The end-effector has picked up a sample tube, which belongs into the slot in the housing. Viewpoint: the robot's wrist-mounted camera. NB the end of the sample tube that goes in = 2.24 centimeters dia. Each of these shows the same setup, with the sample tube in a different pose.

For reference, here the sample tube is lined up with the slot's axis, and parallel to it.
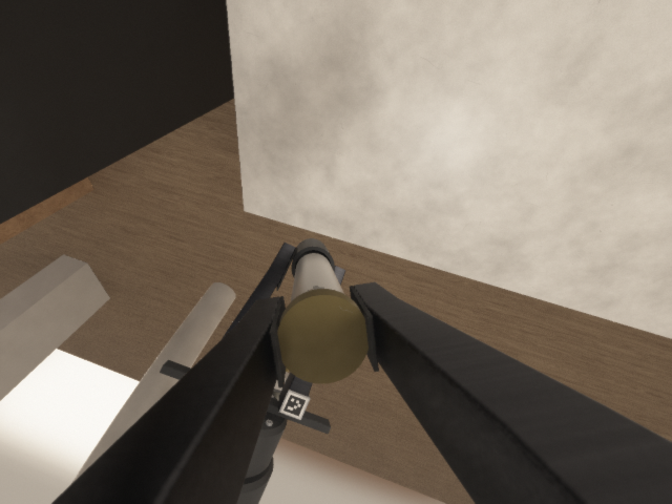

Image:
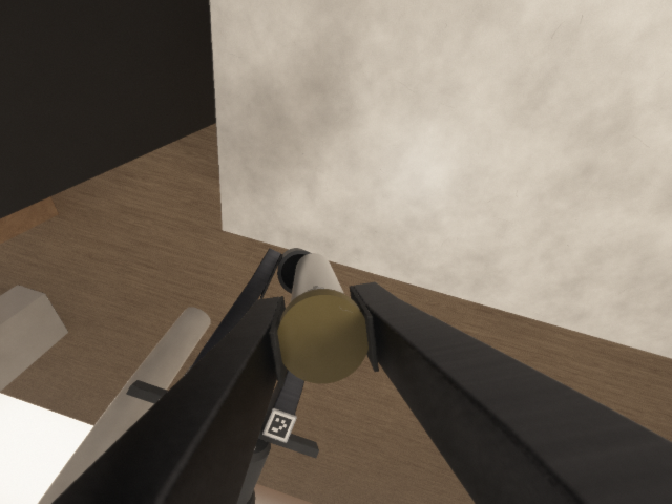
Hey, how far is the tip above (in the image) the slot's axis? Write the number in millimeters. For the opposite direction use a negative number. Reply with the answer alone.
1.5
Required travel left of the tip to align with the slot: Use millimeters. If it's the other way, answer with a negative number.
8.2
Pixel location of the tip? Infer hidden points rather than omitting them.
(313, 270)
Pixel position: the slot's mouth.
(300, 272)

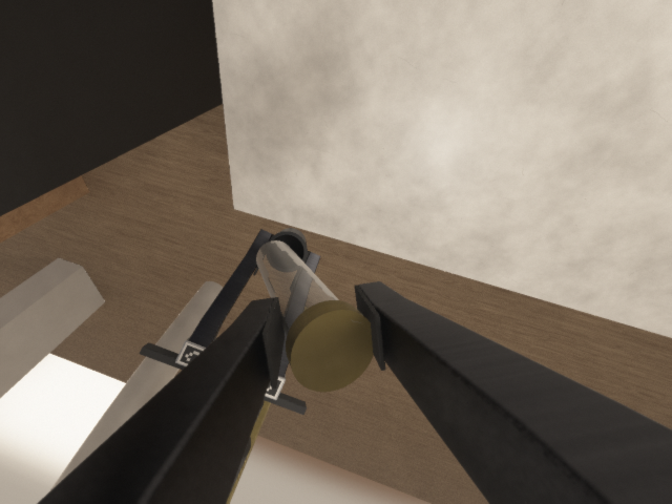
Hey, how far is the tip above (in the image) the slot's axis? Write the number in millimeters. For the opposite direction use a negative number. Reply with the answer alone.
-0.9
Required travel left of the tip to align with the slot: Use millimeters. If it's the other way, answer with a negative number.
-6.0
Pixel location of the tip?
(274, 258)
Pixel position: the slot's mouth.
(286, 252)

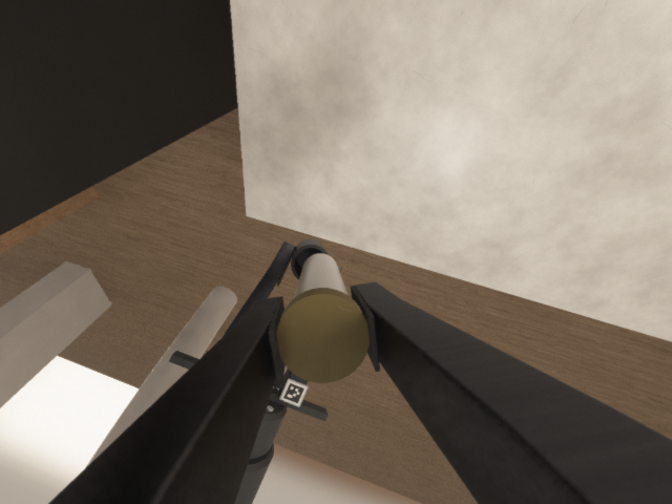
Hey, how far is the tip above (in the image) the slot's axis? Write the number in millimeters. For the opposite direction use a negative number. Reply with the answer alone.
-0.2
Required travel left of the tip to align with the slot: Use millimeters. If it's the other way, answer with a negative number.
5.5
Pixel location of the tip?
(320, 270)
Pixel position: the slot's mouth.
(310, 264)

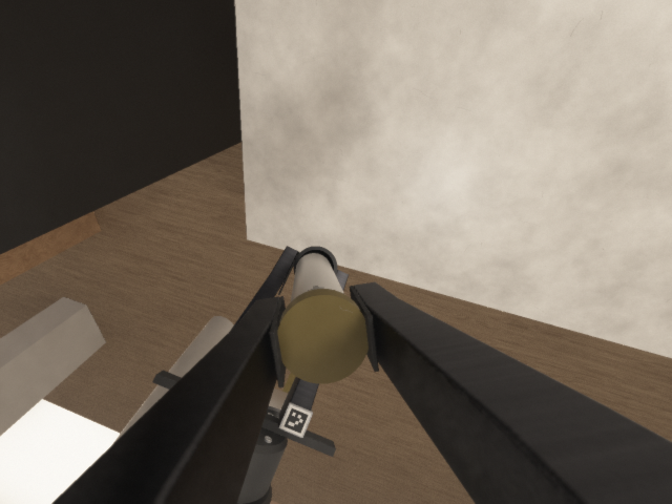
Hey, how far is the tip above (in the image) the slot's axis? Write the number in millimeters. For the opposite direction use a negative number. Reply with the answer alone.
-1.4
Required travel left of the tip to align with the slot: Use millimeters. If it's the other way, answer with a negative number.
-1.5
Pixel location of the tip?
(313, 270)
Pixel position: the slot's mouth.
(315, 267)

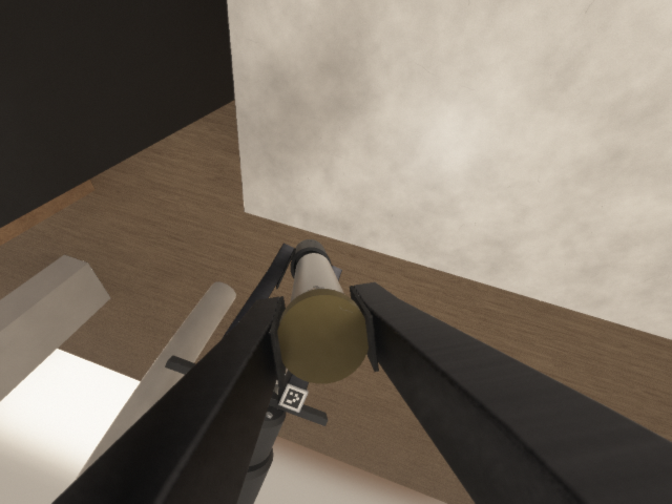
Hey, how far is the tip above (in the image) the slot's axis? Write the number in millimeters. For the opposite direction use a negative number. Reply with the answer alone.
1.6
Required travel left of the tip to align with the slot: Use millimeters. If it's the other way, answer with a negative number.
1.3
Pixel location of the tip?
(313, 270)
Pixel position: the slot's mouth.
(310, 267)

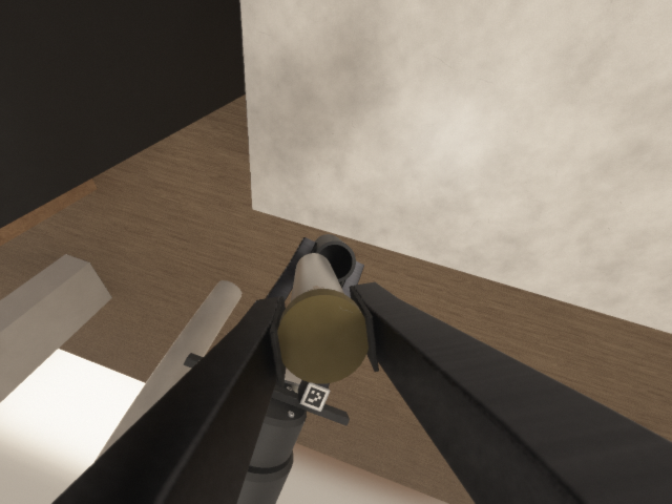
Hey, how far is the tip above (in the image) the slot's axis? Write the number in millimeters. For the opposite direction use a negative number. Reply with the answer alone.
-3.2
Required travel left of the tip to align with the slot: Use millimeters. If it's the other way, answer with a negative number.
-14.6
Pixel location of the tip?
(313, 270)
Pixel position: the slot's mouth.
(334, 262)
